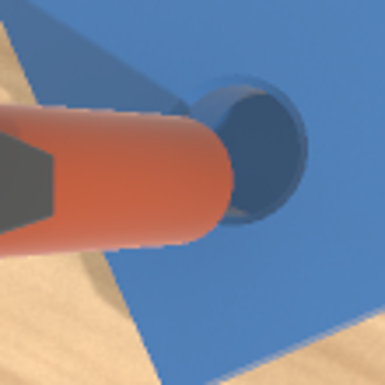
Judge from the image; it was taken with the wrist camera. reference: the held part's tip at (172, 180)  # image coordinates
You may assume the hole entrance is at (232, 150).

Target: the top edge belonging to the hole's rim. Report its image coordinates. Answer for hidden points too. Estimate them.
(239, 84)

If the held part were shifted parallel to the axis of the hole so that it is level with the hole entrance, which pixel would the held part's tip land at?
(185, 181)

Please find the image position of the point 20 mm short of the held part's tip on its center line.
(104, 180)

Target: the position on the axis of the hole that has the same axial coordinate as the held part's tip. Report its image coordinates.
(220, 148)

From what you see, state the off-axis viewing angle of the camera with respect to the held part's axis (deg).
26

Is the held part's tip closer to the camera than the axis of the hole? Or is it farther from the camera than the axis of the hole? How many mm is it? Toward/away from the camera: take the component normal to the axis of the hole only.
6.4 mm farther

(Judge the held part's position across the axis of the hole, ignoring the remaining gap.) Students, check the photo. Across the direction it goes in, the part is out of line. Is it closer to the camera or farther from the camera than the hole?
Farther

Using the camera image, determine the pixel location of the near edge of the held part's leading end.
(232, 187)

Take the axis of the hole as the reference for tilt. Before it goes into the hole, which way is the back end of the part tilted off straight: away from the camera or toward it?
The back end is tilted 7° away from the camera.

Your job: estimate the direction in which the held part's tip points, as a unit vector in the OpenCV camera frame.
[0.59, -0.02, 0.81]

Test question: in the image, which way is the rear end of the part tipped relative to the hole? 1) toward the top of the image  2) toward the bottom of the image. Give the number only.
2

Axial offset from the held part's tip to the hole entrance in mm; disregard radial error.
5.3 mm

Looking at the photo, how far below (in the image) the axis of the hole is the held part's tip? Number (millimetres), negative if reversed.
5.1

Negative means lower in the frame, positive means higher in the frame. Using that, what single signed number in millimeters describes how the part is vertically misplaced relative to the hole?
-5.1 mm
